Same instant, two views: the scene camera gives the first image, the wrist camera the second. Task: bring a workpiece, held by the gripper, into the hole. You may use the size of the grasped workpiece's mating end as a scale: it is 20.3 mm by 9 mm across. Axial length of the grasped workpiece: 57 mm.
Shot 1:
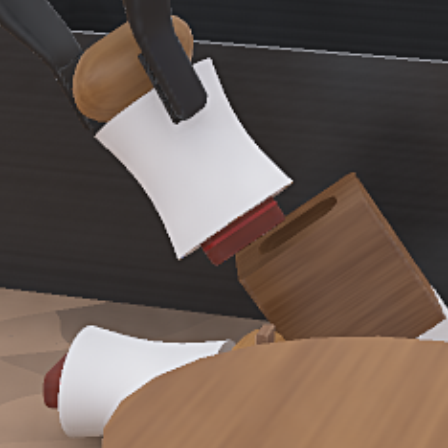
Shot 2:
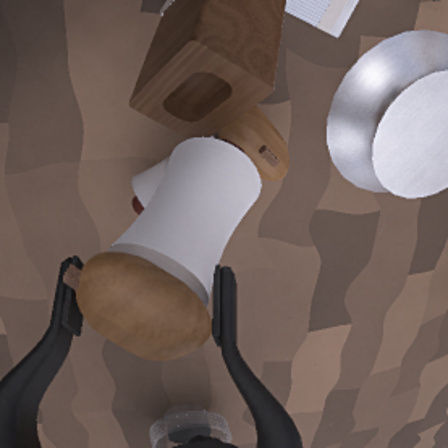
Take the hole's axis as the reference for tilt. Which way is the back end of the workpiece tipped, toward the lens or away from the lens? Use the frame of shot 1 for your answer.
Away from the lens

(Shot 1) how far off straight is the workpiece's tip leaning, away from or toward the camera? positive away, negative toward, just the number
-17°

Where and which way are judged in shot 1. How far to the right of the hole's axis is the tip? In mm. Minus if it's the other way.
-11

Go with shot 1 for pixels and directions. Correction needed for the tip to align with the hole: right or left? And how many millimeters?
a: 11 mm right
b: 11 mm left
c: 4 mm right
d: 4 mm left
a

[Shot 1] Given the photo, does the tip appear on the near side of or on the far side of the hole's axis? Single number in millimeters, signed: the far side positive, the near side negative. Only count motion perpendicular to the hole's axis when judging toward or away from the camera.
-15

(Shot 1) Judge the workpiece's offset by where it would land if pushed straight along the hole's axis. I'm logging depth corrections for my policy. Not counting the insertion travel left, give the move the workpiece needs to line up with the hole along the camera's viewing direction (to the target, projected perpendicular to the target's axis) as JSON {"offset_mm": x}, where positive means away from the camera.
{"offset_mm": 15}

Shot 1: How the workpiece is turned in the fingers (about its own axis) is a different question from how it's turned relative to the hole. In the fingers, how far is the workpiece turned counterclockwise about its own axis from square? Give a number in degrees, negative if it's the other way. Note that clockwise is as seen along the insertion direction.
-28

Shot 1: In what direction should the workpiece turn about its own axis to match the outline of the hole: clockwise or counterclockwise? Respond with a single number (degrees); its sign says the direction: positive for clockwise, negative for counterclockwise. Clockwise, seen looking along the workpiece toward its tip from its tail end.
+13
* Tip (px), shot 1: (250, 243)
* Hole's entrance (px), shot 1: (297, 225)
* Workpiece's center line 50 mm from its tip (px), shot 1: (129, 63)
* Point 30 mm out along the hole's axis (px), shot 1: (226, 126)
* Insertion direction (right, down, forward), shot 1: [0.55, 0.74, 0.39]
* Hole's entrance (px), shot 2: (196, 98)
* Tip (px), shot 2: (222, 161)
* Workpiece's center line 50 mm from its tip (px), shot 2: (137, 314)
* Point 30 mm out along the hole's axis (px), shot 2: (171, 201)
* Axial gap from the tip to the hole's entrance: 8 mm
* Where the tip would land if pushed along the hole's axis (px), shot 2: (226, 139)
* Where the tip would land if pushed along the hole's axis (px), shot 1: (268, 267)
